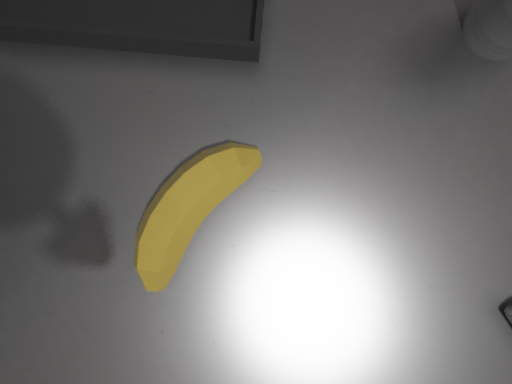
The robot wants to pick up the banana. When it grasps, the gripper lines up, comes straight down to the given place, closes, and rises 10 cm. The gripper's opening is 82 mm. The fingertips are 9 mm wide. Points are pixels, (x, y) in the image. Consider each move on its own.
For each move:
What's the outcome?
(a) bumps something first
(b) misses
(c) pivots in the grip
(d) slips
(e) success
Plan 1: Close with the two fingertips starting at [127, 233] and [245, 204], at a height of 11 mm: e
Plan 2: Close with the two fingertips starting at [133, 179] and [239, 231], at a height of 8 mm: e
